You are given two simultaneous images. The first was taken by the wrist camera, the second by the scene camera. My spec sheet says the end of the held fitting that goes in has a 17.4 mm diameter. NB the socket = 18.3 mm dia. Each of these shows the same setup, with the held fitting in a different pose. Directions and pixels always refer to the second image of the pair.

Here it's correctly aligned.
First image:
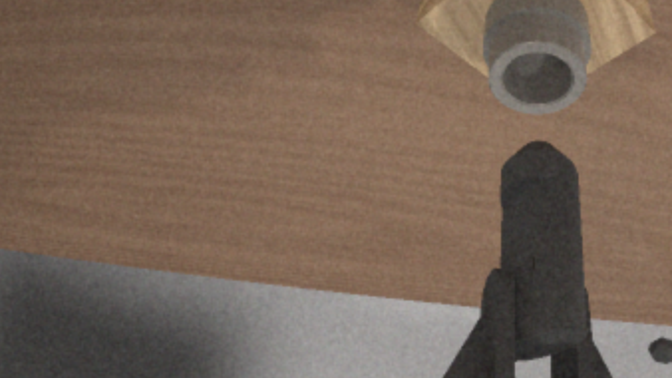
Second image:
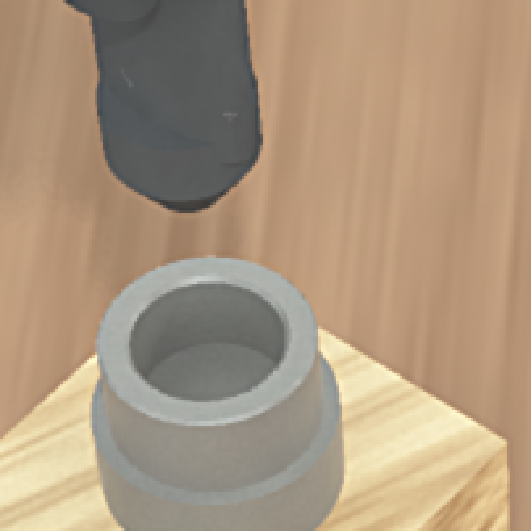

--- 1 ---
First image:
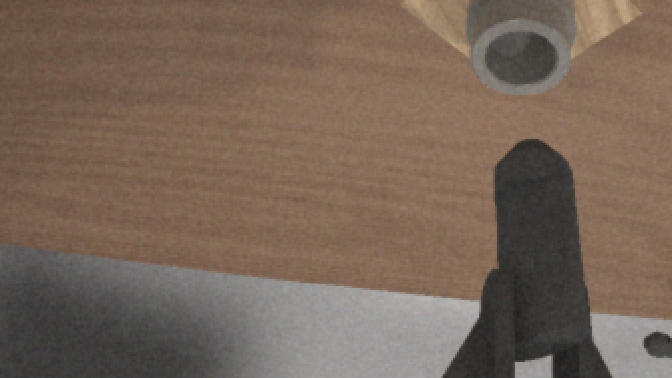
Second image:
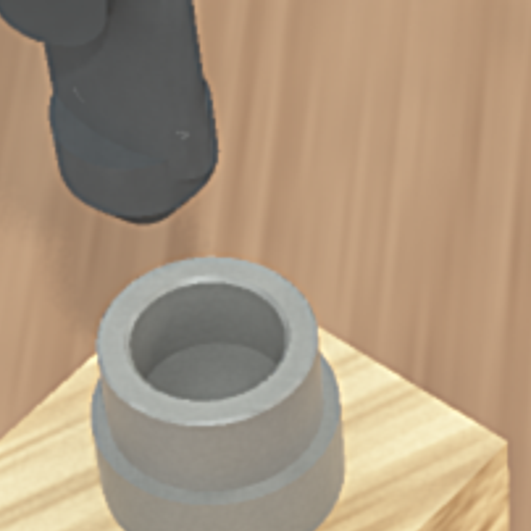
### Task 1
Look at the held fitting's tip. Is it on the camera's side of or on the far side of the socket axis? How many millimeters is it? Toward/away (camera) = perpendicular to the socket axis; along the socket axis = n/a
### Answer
Camera's side, 2.6 mm

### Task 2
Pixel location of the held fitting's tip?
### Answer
(145, 196)

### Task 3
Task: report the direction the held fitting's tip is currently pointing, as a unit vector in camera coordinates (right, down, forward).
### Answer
[0.01, 0.51, 0.86]

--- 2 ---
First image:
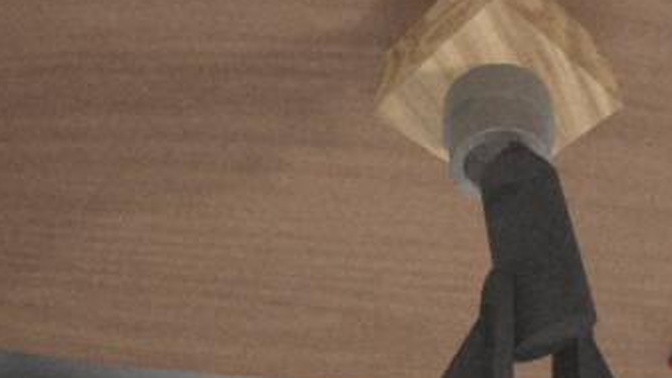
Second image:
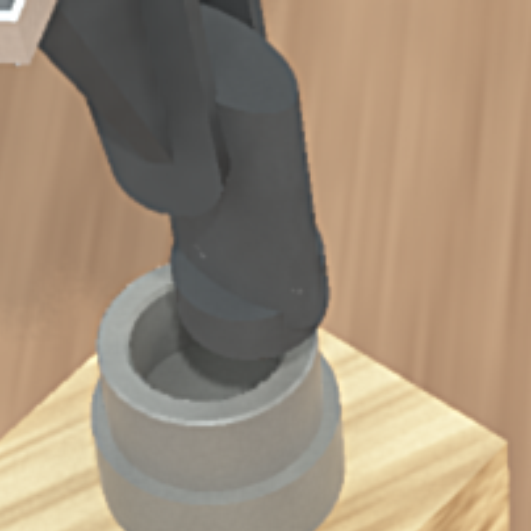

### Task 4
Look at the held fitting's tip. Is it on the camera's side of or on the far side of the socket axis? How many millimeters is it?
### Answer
Camera's side, 2.6 mm

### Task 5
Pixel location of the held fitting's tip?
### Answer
(259, 331)

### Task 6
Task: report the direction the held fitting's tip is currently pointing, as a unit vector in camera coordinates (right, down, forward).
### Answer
[0.02, 0.46, 0.89]

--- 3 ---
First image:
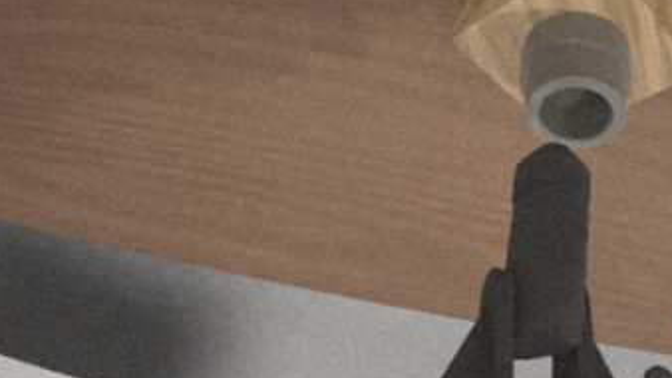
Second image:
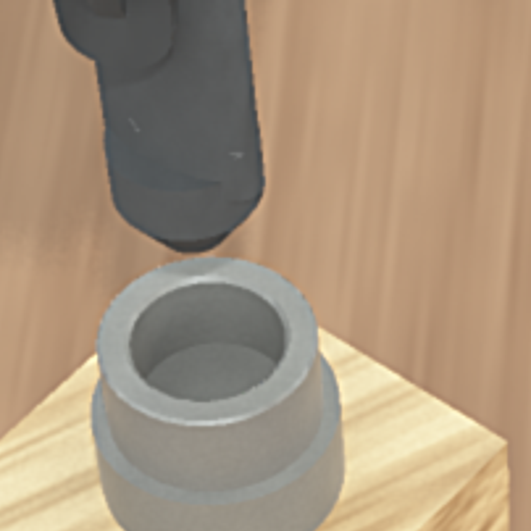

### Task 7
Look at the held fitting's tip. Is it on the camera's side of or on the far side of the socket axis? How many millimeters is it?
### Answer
Far side, 4.7 mm

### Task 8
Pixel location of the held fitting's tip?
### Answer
(193, 228)

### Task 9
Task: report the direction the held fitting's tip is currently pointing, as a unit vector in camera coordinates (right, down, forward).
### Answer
[0.01, 0.58, 0.82]

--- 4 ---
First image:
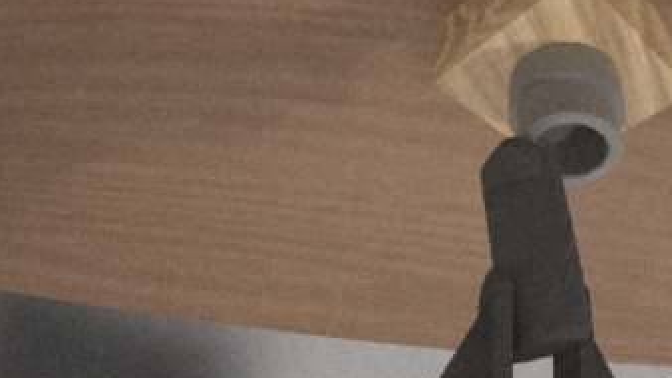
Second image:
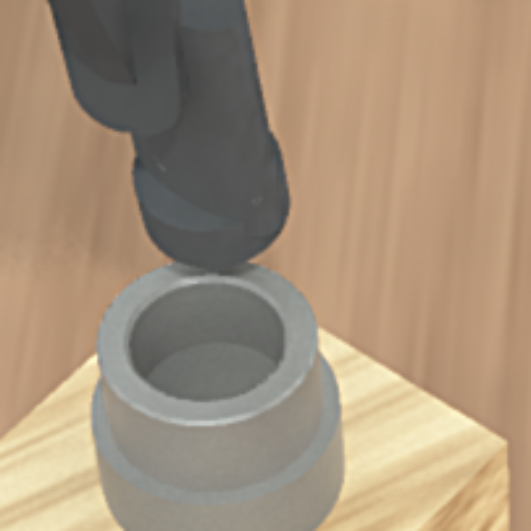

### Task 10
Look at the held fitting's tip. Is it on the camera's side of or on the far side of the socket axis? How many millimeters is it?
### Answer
Far side, 13.2 mm

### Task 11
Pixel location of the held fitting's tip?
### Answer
(223, 240)

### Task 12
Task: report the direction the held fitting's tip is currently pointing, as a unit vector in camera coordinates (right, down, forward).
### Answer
[0.05, 0.42, 0.90]

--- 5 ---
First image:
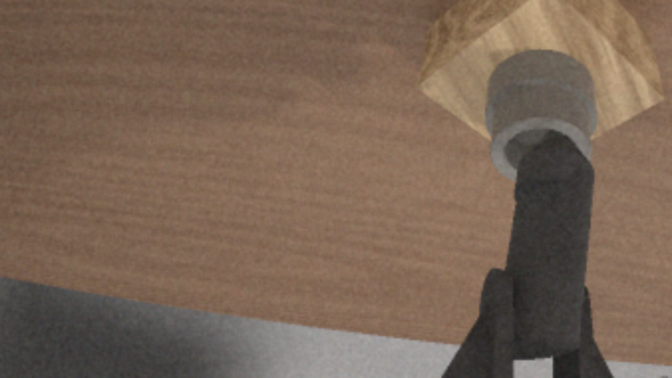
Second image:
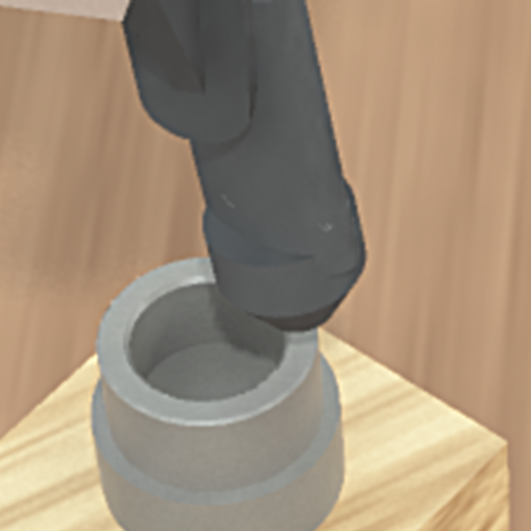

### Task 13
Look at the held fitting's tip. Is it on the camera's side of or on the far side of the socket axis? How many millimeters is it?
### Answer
Camera's side, 3.6 mm

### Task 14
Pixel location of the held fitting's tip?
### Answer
(301, 308)

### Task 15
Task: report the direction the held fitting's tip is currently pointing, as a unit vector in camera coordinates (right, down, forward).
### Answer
[0.12, 0.62, 0.77]
